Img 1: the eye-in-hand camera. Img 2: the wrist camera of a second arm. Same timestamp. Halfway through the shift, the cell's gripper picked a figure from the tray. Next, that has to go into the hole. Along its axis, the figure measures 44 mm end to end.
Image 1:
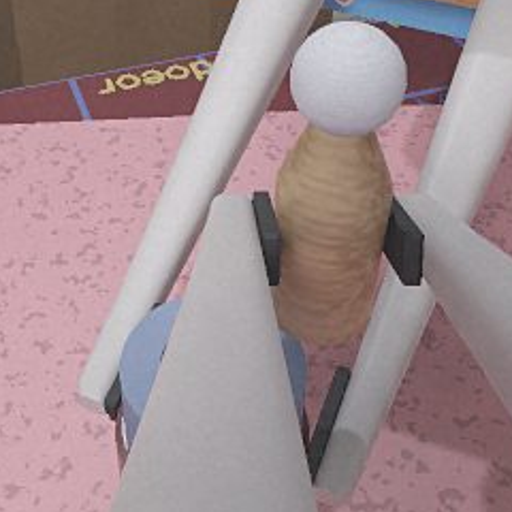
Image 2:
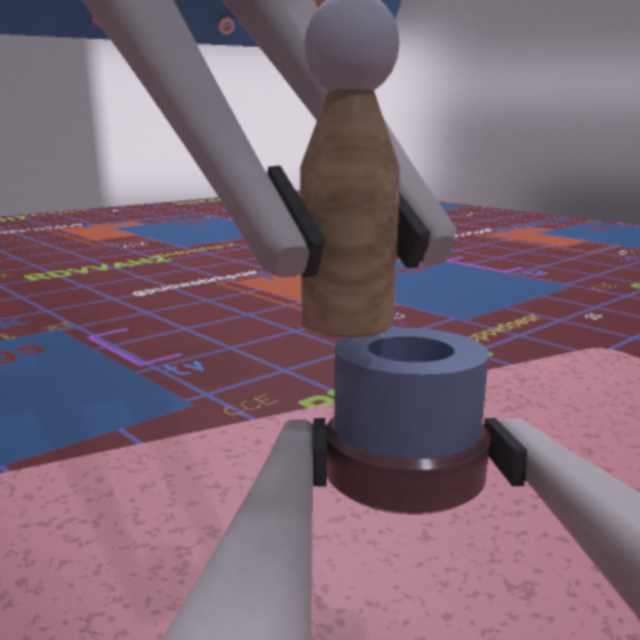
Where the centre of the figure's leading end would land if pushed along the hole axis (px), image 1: (314, 337)
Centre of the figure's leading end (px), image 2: (347, 325)
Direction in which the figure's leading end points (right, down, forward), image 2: [0.00, 0.94, 0.34]
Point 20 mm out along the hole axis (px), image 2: (417, 227)
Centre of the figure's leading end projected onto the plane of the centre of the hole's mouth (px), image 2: (346, 367)
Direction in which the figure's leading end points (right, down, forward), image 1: [0.01, 0.76, 0.65]
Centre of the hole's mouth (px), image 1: (213, 364)
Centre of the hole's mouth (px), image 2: (410, 348)
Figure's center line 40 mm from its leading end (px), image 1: (349, 63)
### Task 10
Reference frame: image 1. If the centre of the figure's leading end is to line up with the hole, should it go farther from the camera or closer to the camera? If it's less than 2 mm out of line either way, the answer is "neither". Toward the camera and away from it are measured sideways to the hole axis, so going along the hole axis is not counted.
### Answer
Closer
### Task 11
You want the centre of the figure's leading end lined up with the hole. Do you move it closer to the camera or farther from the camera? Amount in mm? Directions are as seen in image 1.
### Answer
Closer, 6.2 mm
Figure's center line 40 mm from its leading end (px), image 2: (352, 28)
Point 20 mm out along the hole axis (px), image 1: (214, 265)
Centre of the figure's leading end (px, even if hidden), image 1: (318, 306)
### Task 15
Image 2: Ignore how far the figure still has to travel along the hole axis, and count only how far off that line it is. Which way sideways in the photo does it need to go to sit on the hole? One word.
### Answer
right
